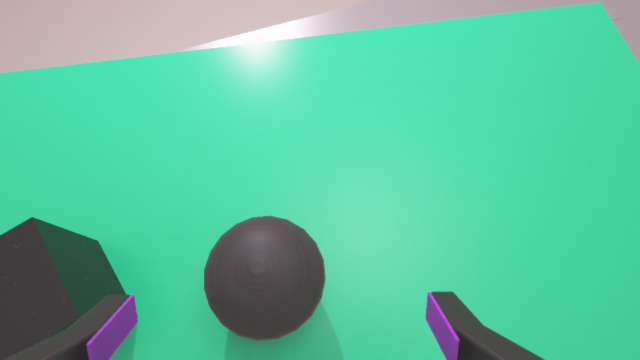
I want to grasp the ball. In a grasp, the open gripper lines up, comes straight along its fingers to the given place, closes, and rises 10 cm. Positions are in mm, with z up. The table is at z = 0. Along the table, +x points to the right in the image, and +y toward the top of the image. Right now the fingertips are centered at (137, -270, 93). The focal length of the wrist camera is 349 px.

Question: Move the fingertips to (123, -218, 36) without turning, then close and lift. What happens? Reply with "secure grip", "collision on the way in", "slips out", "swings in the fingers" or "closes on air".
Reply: slips out

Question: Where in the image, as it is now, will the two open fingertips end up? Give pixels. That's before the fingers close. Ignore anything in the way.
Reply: (177, 209) and (358, 209)

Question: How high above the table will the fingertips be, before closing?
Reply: 36 mm

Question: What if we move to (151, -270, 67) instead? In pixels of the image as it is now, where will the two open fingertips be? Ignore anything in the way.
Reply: (199, 309) and (439, 307)

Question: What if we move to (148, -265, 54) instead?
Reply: (202, 298) and (421, 296)

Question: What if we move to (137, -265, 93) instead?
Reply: (139, 294) and (424, 291)

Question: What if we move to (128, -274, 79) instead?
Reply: (126, 319) and (390, 317)

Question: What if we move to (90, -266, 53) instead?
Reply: (73, 301) and (294, 299)

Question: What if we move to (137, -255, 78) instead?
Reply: (161, 268) and (410, 267)

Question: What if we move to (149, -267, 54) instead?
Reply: (206, 303) and (426, 301)

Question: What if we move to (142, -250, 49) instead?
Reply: (198, 265) and (403, 264)
